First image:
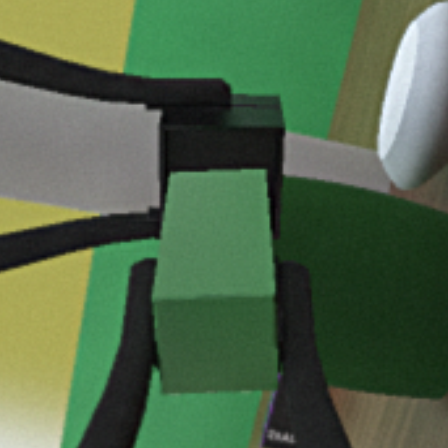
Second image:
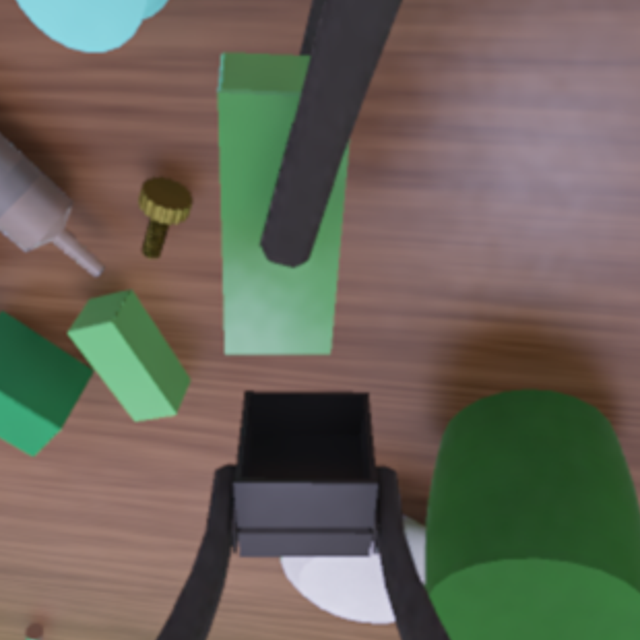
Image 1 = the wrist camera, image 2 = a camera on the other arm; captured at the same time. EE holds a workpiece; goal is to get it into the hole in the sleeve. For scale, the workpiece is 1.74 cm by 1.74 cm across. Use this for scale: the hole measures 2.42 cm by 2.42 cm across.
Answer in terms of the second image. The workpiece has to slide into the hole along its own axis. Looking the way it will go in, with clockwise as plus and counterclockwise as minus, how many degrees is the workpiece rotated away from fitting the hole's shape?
-4.0°

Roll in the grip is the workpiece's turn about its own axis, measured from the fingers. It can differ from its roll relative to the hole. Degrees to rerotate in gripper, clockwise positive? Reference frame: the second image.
+4.0°

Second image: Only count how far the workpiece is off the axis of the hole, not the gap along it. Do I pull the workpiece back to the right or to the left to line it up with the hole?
right

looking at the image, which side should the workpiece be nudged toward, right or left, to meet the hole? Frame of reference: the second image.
right

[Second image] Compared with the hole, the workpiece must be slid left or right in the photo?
Right

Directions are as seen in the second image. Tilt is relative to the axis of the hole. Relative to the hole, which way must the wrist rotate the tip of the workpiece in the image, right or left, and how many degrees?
Right, 2.5 degrees

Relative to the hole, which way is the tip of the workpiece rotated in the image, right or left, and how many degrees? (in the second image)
Left, 2.5 degrees

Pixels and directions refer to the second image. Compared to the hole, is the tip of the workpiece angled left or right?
Left.
